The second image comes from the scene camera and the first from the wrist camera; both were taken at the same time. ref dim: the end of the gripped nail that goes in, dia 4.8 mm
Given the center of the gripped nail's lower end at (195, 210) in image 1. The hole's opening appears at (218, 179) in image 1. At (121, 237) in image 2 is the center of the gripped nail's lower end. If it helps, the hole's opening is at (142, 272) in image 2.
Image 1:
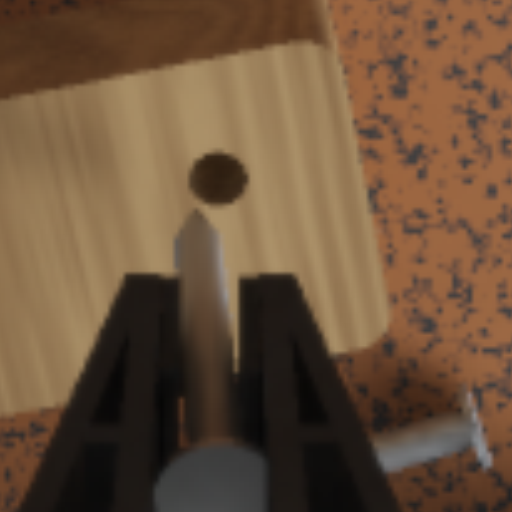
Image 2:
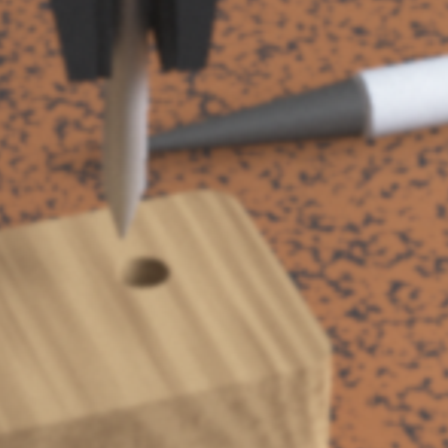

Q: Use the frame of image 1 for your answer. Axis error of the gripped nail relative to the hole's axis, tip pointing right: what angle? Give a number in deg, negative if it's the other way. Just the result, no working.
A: -1.5
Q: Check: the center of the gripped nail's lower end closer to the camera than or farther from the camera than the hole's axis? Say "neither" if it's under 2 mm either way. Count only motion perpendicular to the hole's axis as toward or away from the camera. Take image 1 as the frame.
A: neither
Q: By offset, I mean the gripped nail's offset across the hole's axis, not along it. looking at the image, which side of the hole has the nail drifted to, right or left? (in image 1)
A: left
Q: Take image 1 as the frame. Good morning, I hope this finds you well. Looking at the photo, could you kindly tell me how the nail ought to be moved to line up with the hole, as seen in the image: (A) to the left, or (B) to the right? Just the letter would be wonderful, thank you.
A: B
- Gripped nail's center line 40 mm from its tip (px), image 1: (213, 434)
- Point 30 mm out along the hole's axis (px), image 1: (226, 324)
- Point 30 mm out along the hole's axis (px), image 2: (141, 46)
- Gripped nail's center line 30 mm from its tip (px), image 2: (127, 9)
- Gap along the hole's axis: 5.6 mm
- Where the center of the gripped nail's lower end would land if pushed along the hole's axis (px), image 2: (121, 278)
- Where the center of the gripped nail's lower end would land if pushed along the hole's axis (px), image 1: (194, 186)
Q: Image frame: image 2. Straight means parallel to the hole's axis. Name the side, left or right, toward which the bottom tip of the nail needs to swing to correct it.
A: right
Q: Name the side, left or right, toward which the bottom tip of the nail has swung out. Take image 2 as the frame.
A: left
